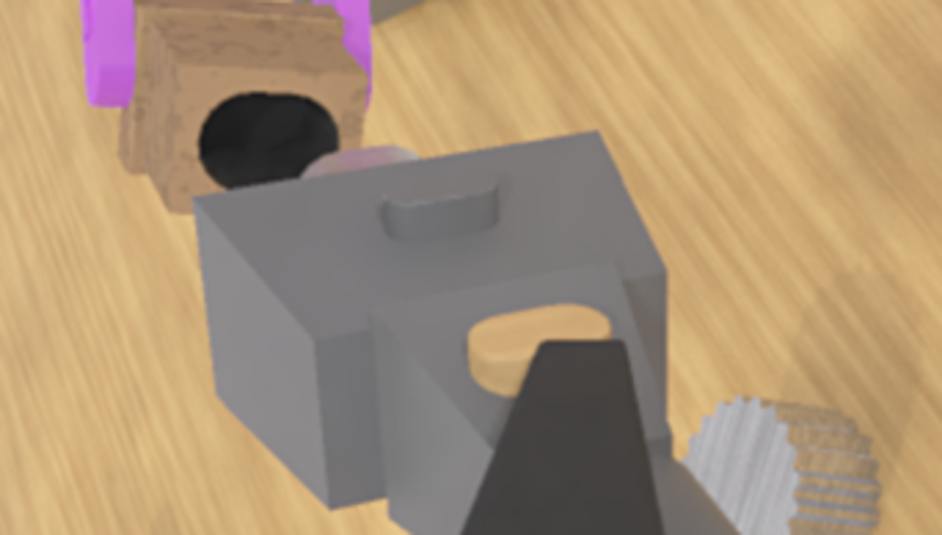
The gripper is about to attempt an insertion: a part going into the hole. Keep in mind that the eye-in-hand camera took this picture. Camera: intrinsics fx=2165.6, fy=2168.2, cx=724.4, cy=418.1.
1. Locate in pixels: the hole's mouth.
[269, 144]
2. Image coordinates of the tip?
[362, 196]
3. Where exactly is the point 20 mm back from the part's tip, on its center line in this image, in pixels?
[422, 281]
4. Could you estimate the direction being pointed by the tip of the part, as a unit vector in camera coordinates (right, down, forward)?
[-0.41, -0.48, 0.78]
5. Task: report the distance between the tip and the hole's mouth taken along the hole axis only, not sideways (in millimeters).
23.6
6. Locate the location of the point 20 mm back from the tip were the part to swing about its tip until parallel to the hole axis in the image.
[417, 270]
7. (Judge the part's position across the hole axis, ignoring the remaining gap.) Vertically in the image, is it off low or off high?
High
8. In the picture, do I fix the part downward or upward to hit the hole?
Fix it downward in the picture.
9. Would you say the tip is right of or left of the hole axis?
Right
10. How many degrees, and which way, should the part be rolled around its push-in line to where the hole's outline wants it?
11° clockwise.
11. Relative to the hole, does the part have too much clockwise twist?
No.
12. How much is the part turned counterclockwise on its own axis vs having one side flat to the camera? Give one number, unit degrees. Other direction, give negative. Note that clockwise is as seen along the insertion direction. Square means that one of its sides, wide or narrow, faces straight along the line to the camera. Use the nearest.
-28
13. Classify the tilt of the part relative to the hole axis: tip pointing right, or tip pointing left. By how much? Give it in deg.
1° left
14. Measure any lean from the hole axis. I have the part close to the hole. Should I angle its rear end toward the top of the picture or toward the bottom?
Top
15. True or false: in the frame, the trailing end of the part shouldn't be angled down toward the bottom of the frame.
True
